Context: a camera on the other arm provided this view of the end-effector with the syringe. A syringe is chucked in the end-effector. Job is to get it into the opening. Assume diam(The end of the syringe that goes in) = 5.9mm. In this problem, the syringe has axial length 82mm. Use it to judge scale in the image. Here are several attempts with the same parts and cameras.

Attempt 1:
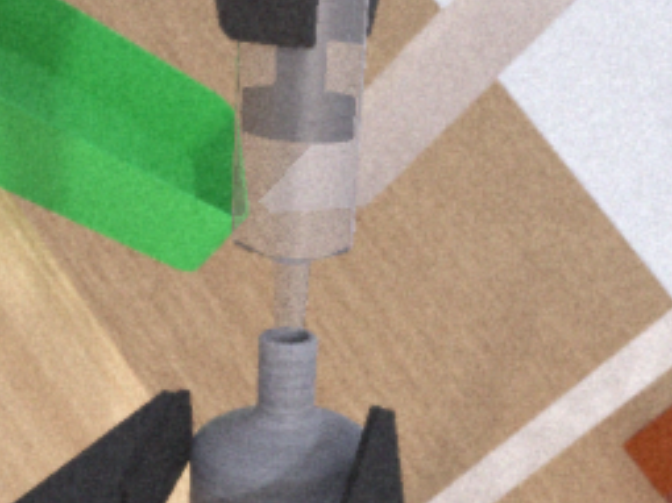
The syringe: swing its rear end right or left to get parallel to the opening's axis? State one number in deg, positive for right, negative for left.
0
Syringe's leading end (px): (288, 327)
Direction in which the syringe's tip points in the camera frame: [-0.11, 0.95, 0.29]

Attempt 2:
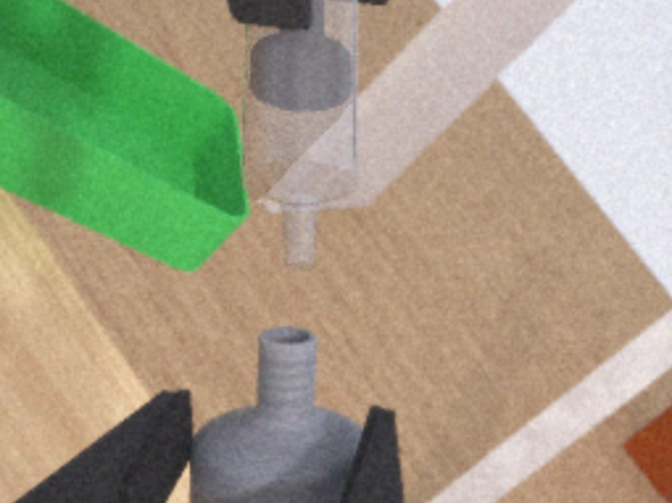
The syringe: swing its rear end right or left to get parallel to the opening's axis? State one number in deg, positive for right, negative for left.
2
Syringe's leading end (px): (298, 266)
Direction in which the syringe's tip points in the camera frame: [0.04, 0.96, -0.28]

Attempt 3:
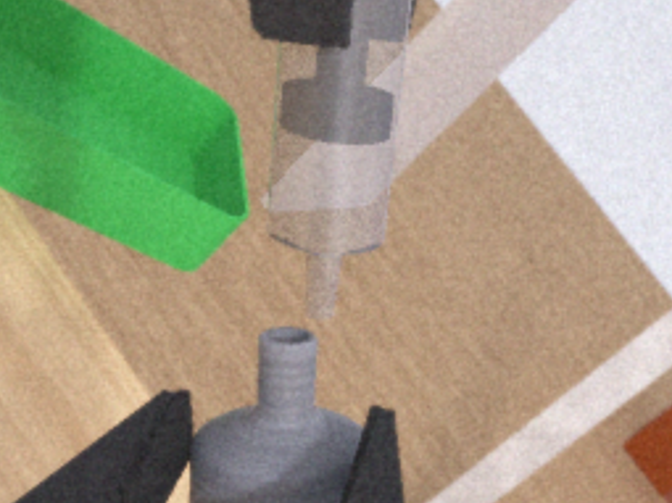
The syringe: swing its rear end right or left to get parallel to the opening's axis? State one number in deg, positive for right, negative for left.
-2
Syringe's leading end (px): (318, 313)
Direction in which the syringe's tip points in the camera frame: [-0.15, 0.91, 0.38]

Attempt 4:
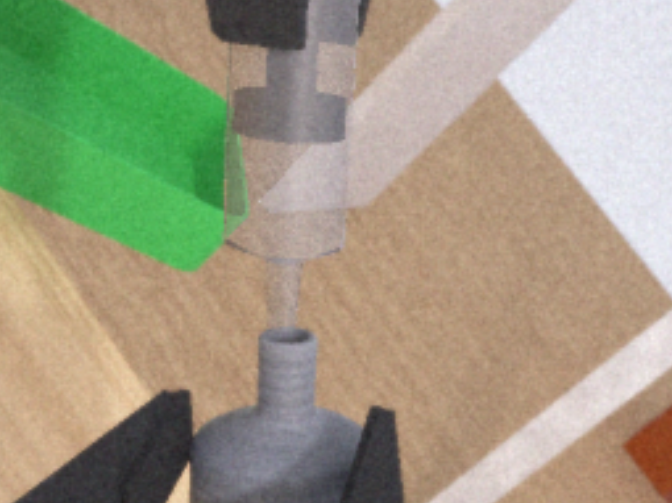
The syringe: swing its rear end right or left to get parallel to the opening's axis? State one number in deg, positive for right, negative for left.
0
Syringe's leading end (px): (280, 326)
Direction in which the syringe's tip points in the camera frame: [-0.11, 0.95, 0.29]

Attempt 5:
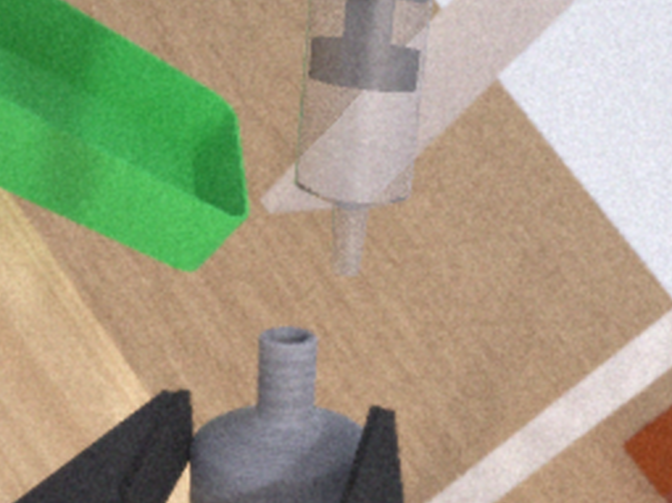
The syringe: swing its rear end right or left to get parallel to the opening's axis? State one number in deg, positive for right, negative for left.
-2
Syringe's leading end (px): (344, 272)
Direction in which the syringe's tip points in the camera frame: [-0.14, 0.94, 0.30]

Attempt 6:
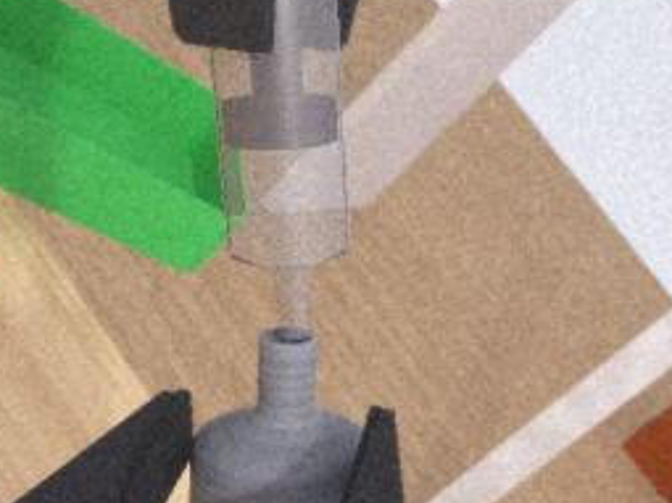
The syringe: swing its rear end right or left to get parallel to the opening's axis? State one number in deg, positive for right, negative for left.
6
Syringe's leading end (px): (296, 334)
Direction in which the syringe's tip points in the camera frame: [0.00, 0.95, 0.32]

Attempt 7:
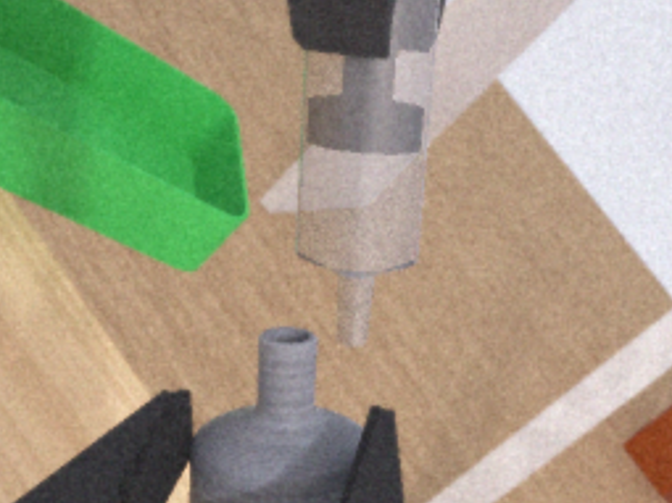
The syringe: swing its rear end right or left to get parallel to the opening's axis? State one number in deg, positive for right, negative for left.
0
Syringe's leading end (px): (351, 341)
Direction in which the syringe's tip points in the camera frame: [-0.11, 0.95, 0.29]

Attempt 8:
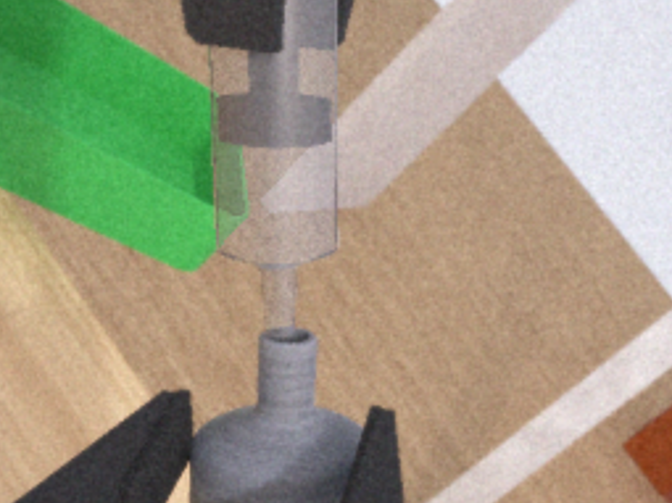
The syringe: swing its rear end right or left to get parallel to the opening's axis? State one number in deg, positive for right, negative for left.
3
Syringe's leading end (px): (279, 332)
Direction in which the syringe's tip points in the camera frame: [-0.05, 0.95, 0.31]
